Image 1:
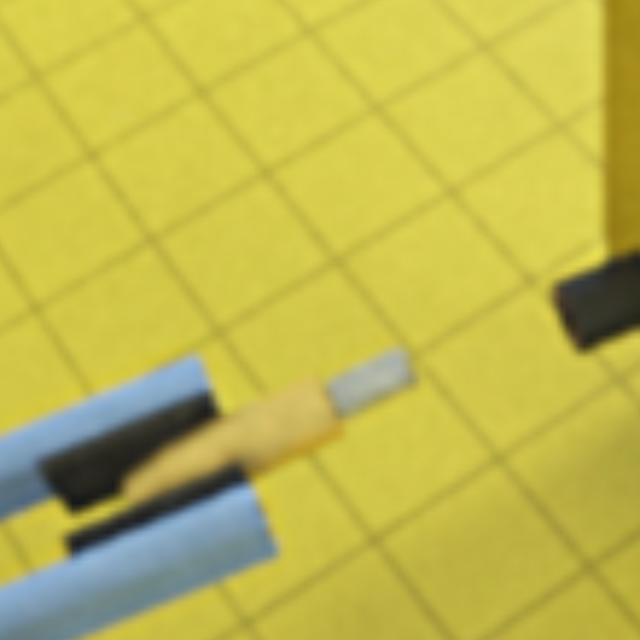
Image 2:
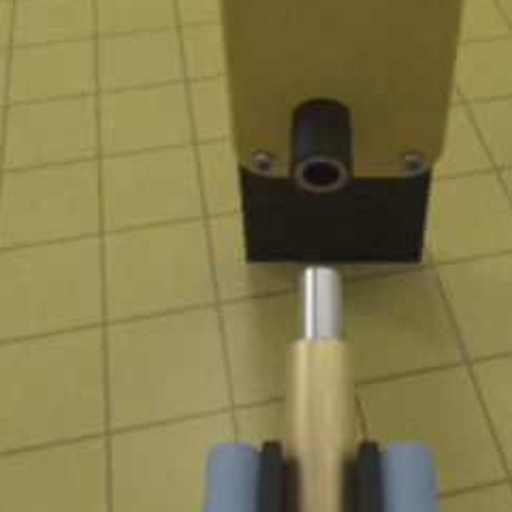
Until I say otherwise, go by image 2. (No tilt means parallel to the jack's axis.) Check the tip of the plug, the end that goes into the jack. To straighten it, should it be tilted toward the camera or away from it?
Away from it
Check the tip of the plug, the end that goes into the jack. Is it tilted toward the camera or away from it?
Toward the camera
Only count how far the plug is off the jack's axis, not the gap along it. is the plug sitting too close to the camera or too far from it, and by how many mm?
too close to the camera, 3.5 mm
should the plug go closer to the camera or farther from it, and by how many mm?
farther from the camera, 3.5 mm
